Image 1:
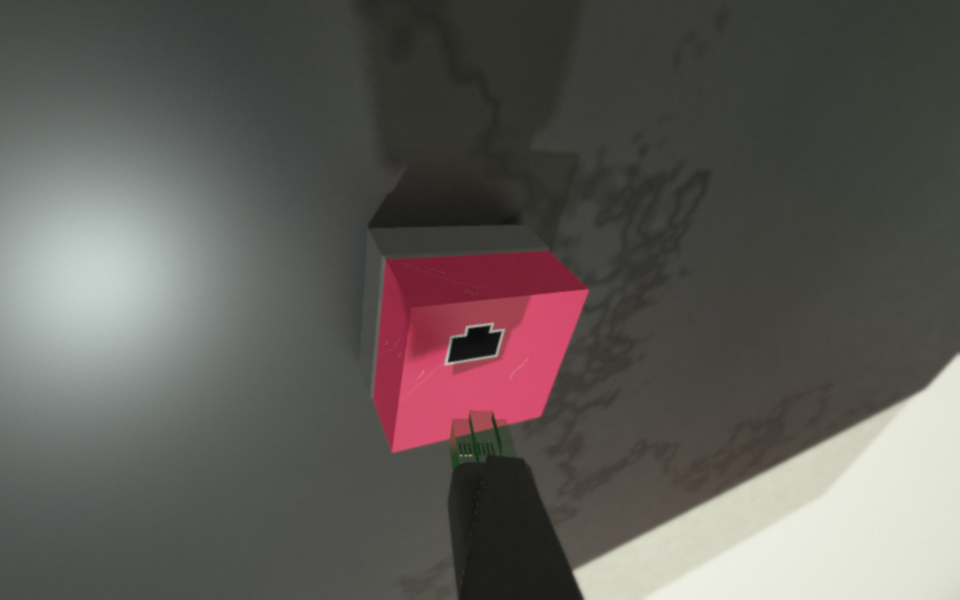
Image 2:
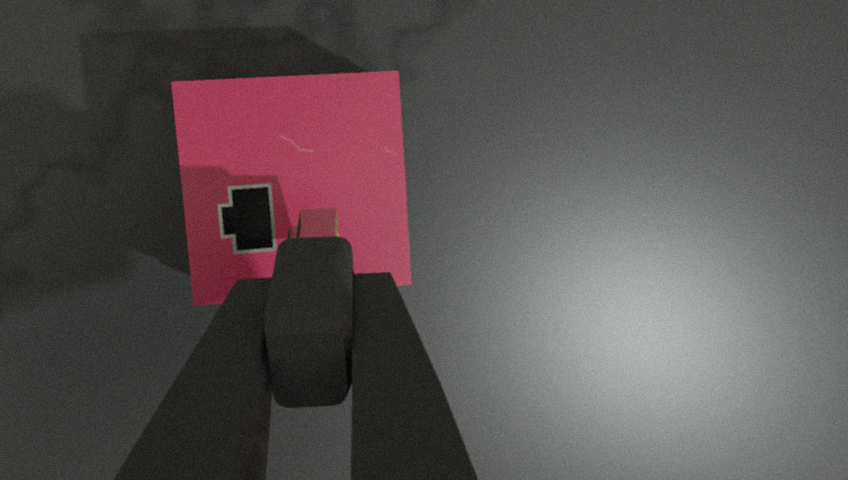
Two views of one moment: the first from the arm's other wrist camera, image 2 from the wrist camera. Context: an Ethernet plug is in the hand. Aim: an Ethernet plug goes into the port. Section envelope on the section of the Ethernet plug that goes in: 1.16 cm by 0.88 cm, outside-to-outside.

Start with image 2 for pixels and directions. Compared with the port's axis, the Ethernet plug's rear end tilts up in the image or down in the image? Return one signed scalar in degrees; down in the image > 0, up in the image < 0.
18

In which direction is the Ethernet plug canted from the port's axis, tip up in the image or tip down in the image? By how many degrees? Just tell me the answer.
18 degrees up

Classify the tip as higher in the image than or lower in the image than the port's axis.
lower

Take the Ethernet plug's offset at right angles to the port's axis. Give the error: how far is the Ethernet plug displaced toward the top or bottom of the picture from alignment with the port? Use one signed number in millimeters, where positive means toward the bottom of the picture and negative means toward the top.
+2 mm

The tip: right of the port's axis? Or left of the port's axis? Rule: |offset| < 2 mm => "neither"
right

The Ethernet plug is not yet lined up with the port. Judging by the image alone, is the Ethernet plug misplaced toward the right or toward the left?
Toward the right

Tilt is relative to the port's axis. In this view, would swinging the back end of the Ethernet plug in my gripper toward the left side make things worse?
Yes
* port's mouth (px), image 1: (474, 346)
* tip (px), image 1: (477, 429)
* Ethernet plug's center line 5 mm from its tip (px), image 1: (480, 446)
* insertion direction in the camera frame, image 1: [-0.42, -0.58, 0.70]
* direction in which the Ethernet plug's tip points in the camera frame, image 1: [-0.16, -0.46, 0.87]
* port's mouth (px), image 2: (252, 218)
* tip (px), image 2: (320, 236)
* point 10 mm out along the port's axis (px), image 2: (253, 224)
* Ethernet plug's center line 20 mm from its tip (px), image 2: (315, 289)
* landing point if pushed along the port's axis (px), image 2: (314, 228)
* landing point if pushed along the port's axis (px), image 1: (454, 387)
